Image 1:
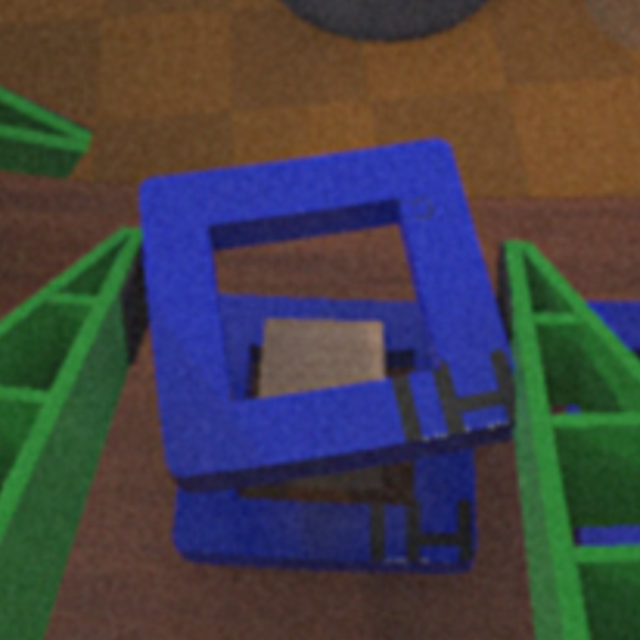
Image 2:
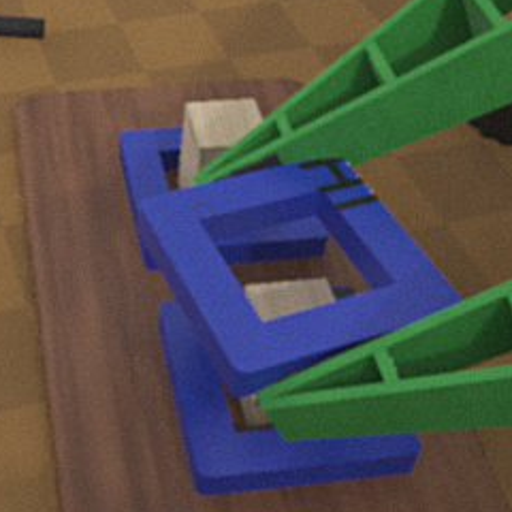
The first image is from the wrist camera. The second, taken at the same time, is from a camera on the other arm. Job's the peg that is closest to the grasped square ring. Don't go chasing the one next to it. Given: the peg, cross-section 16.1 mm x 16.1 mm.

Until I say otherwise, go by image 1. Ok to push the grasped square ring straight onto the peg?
No. Twist the grasped square ring 12.7° clockwise, as seen from its tail end. Then push it straight on.
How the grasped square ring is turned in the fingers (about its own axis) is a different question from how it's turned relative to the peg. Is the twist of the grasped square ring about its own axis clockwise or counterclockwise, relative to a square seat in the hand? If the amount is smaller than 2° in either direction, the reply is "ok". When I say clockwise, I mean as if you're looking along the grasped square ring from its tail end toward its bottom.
Counterclockwise
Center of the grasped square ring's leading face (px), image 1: (321, 320)
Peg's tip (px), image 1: (320, 372)
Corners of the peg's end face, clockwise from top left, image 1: (265, 317), (382, 322), (379, 429), (256, 423)
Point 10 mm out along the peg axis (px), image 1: (315, 339)
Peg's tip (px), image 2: (296, 313)
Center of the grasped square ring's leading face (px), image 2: (288, 277)
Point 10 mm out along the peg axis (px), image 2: (305, 277)
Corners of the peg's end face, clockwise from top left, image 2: (244, 285), (326, 278), (352, 343), (265, 352)
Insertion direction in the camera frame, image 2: [-0.02, 0.72, 0.69]
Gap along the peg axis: 9.7 mm
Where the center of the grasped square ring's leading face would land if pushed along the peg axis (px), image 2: (280, 313)
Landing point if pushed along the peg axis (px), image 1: (325, 353)
